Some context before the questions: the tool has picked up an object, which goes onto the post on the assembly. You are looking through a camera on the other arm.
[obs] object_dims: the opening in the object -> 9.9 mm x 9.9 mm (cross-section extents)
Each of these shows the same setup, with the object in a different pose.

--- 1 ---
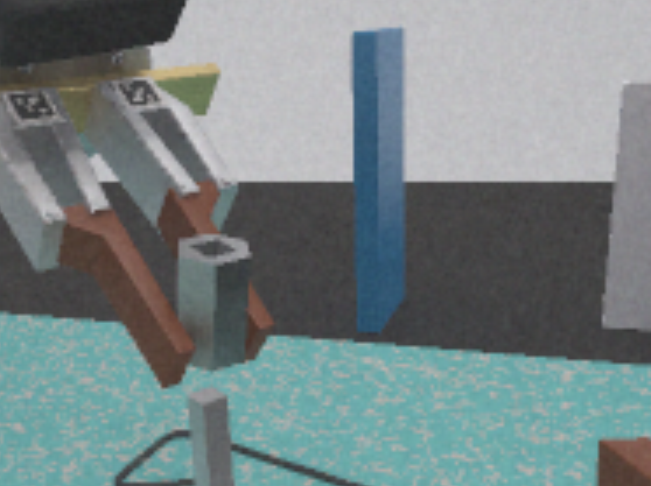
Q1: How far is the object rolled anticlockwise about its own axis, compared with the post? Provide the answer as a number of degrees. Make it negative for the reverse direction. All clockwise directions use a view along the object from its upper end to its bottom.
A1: 0
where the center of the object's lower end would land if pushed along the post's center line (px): [213, 397]
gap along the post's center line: 14.7 mm

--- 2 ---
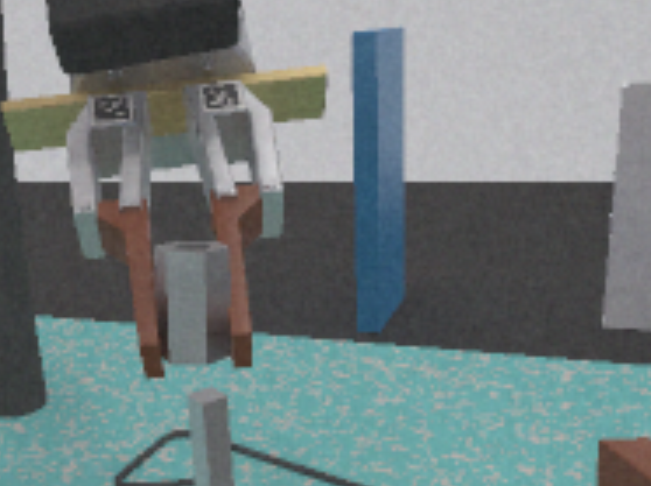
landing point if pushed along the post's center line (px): [197, 391]
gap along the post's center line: 12.1 mm

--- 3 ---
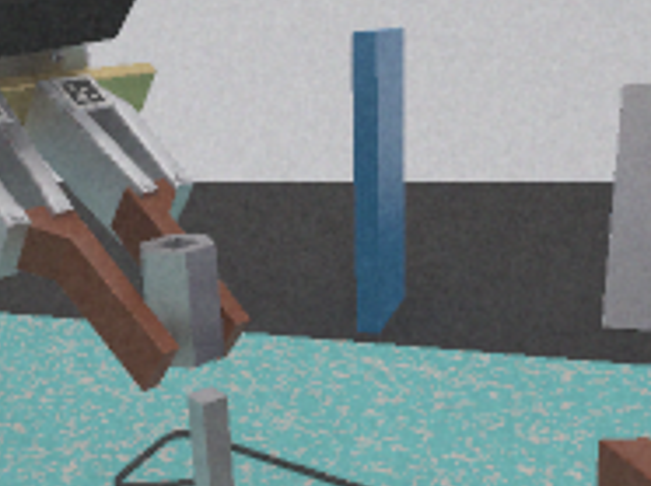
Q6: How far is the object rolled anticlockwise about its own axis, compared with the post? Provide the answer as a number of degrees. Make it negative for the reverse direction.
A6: 10
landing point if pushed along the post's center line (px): [191, 405]
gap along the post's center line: 16.2 mm

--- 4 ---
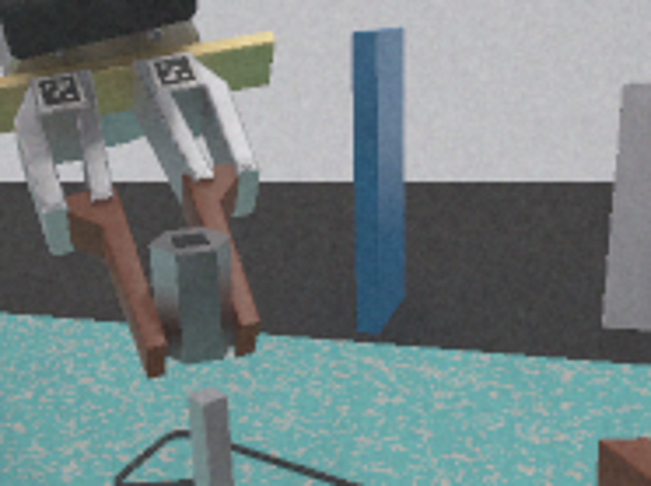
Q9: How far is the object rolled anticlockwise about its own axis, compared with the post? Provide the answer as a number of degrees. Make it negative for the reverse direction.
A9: -22
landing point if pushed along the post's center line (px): [202, 400]
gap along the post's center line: 17.3 mm

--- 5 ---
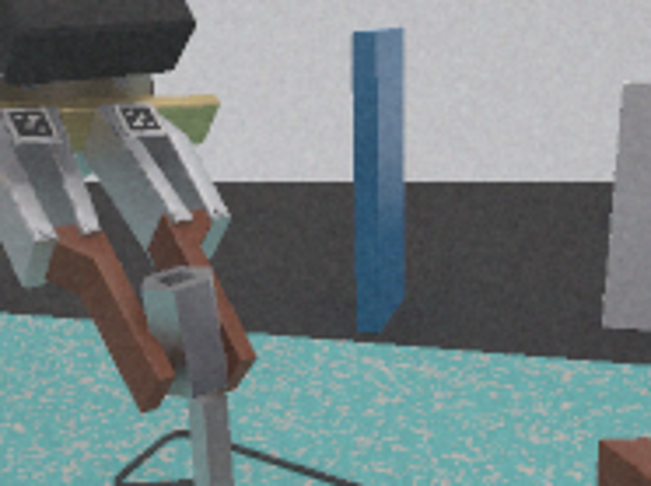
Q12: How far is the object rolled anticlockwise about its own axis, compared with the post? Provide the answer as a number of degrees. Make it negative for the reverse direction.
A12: -5
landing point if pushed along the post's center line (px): [196, 398]
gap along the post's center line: 5.3 mm

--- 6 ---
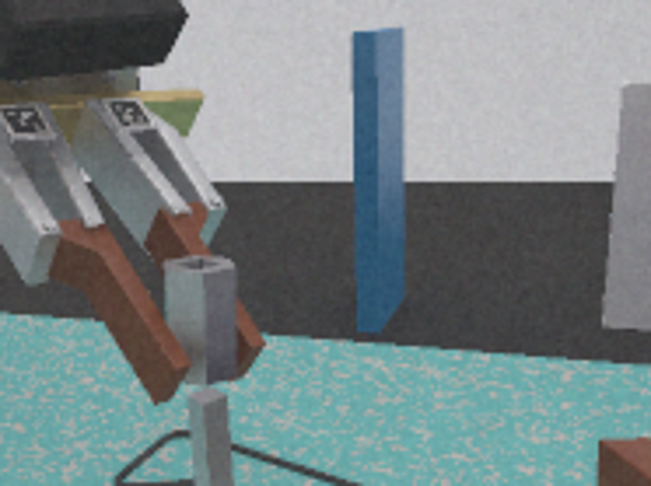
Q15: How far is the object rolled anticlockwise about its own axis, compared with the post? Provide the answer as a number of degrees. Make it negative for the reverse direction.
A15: 5
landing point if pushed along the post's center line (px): [203, 398]
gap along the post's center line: 8.2 mm

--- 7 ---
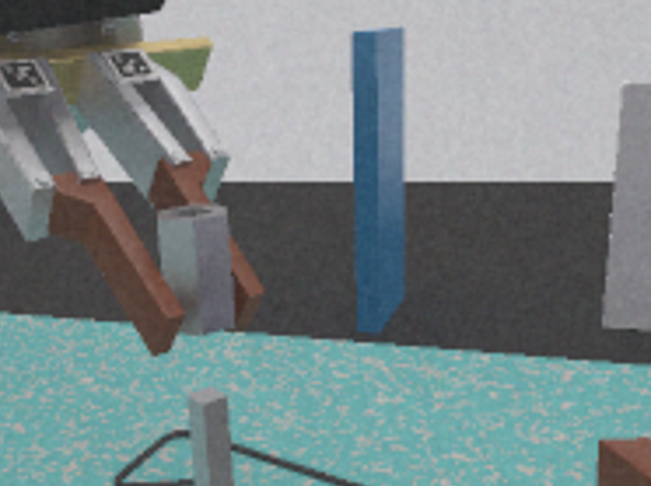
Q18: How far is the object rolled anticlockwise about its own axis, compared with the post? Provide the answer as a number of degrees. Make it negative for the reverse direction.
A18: 0
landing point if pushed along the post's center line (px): [207, 395]
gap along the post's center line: 23.4 mm

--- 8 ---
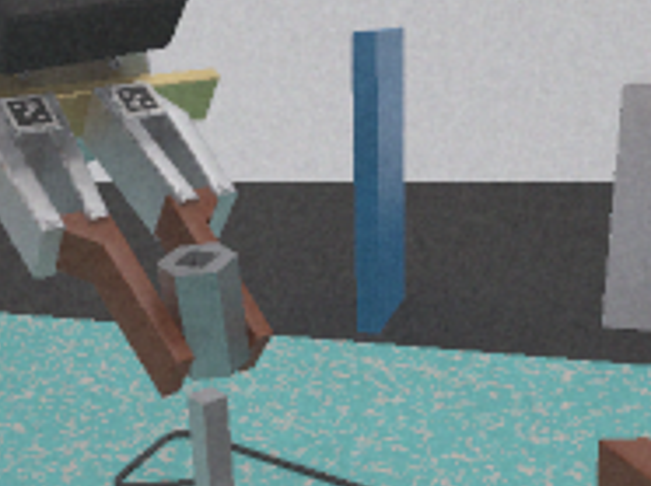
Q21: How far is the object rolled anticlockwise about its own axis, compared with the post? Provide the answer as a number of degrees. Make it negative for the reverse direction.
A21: 25
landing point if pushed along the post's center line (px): [215, 399]
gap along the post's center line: 12.6 mm
